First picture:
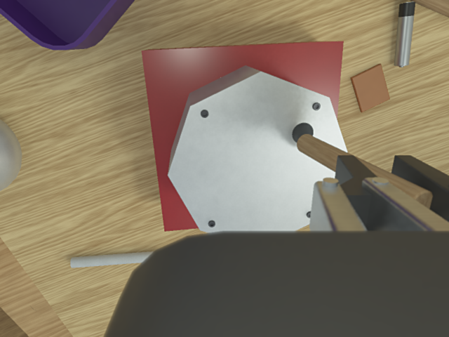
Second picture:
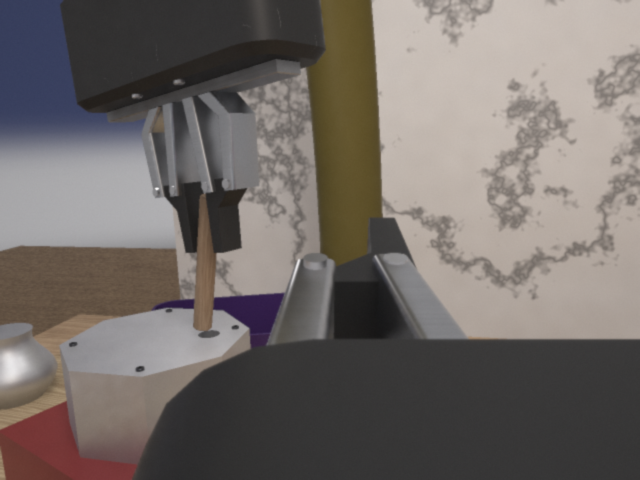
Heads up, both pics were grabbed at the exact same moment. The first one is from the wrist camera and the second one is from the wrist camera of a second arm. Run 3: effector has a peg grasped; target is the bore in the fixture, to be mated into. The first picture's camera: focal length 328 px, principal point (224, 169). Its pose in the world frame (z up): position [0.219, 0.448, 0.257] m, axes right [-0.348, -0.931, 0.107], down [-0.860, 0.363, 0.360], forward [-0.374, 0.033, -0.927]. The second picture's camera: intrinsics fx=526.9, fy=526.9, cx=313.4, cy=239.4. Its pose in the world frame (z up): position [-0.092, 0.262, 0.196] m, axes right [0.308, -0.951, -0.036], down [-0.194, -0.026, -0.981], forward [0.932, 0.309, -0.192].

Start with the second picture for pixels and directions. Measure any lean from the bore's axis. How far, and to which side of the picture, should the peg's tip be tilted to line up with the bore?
7° to the right

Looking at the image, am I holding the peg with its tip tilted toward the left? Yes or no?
Yes

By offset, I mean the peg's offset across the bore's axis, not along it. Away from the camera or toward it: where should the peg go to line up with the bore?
Away from it

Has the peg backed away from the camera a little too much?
No

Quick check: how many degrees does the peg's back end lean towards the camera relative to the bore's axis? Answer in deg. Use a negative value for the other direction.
9

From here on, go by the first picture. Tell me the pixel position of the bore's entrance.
(302, 133)

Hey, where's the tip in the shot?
(304, 143)

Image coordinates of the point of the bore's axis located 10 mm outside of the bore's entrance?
(309, 138)

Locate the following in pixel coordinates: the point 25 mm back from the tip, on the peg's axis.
(332, 157)

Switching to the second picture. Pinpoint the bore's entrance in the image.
(209, 334)

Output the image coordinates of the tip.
(202, 327)

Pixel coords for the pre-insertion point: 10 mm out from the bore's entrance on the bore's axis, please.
(207, 317)

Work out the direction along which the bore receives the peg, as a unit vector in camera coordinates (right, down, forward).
[0.04, 0.98, 0.19]

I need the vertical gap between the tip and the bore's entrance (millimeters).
5.2 mm

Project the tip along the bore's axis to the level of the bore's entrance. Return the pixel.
(203, 336)

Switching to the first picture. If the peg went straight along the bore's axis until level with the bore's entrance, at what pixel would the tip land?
(301, 140)
